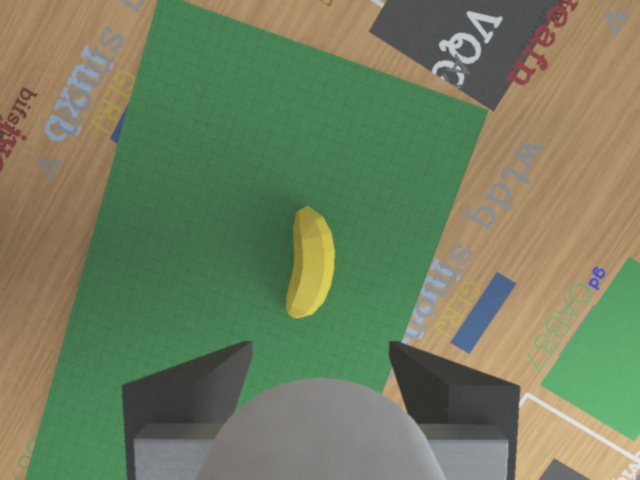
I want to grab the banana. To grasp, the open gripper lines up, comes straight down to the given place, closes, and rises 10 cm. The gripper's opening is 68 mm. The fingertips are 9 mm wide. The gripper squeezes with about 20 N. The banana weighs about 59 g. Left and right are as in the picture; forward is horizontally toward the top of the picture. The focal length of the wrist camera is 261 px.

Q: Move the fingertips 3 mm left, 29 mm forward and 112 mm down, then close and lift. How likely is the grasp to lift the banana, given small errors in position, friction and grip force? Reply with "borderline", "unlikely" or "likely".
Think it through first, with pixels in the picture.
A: Open fingertips: (280, 258) and (354, 258)
Their height above the table: 6 mm
Way in: clear.
The fingers overlap it by 25 mm from their tips.
Width at the pads: 35 mm
Once gripped, the pads press on it about 5° from head-on.
Weight: about 59 g
Center of mass: (310, 265), 6 mm horizontally from the middle of where it's gripped
The pads can hold that.
Answer: likely

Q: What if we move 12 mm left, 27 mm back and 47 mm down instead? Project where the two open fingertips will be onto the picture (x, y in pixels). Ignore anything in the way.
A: (253, 352) and (352, 352)

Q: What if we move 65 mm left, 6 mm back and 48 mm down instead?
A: (176, 322) and (275, 322)

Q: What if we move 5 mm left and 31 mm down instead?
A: (257, 324) and (368, 324)

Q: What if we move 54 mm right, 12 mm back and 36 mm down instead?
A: (351, 339) and (457, 339)
